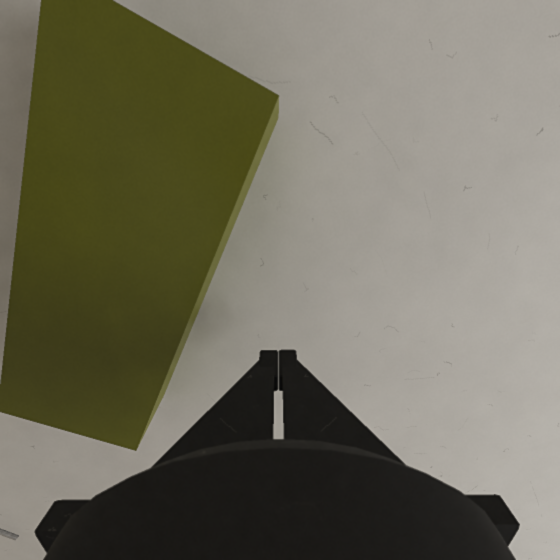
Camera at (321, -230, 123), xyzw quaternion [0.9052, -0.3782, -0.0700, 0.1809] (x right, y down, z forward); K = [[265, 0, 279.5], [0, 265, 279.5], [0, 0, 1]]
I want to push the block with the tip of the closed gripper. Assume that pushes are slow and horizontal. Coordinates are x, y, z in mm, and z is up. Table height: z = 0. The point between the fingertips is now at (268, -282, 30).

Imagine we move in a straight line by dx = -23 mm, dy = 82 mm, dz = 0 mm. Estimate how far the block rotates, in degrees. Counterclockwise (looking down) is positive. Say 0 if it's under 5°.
0

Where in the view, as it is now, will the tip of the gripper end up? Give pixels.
(78, 267)
